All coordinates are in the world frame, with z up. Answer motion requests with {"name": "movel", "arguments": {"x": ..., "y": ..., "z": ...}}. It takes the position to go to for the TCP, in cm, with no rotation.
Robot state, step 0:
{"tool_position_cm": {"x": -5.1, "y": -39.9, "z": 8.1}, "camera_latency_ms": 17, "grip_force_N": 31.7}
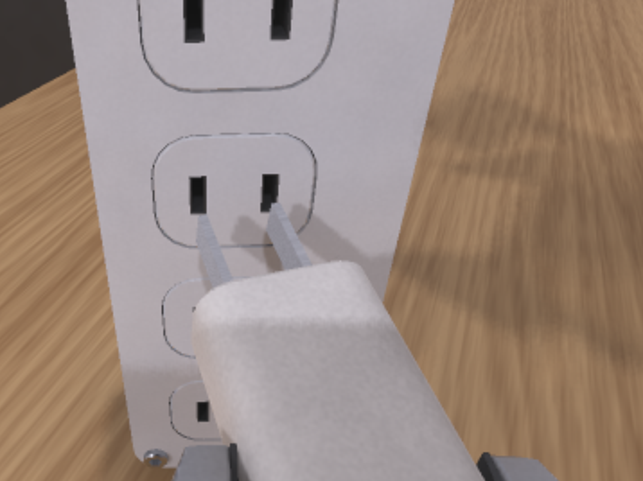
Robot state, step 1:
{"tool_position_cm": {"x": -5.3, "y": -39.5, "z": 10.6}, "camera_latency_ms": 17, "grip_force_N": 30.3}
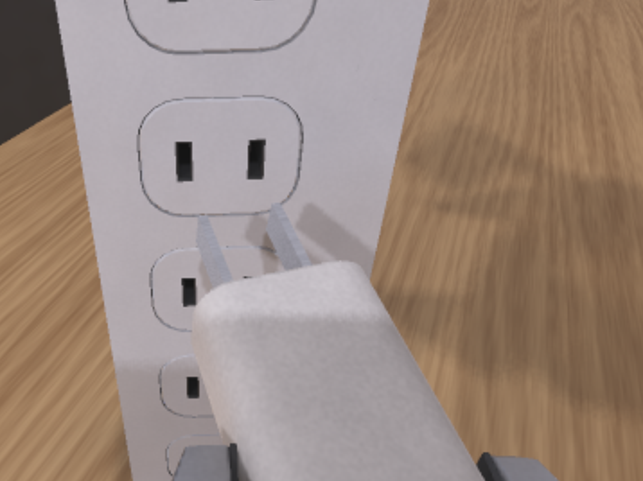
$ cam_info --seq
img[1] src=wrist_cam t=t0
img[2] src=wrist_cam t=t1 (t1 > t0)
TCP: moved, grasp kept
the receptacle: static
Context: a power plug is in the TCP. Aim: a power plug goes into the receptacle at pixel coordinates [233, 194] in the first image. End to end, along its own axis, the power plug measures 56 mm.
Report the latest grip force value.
30.3 N
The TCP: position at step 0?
{"x": -5.1, "y": -39.9, "z": 8.1}
